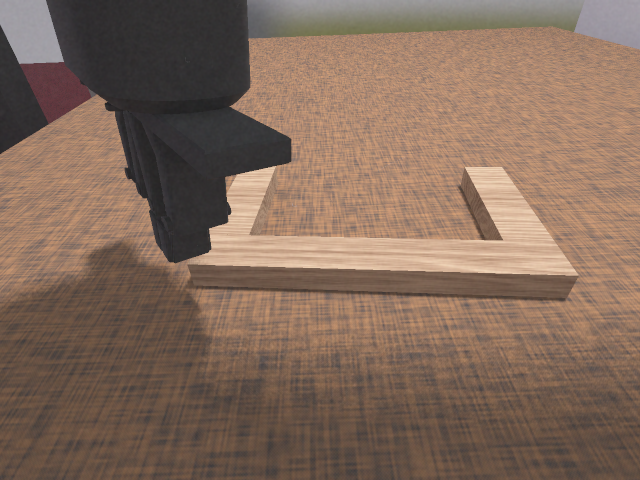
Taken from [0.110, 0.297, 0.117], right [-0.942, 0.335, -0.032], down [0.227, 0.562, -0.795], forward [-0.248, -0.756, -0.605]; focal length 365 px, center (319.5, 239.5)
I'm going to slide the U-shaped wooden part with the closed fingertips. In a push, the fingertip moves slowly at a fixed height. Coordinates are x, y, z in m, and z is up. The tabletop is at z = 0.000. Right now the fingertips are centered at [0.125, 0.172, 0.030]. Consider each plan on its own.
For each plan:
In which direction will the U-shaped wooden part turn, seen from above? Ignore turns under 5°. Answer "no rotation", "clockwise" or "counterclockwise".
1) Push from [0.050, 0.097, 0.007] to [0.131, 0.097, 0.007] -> counterclockwise
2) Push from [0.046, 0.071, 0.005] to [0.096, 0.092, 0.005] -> counterclockwise
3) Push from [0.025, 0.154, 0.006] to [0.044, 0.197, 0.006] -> clockwise
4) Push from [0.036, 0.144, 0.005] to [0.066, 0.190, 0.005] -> counterclockwise
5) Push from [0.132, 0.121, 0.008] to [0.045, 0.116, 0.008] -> clockwise
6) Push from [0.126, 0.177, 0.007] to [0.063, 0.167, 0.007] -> clockwise
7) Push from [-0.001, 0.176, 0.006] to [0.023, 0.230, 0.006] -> clockwise
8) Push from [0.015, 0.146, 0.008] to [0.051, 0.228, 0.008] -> clockwise
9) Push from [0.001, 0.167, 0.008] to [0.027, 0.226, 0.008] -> clockwise
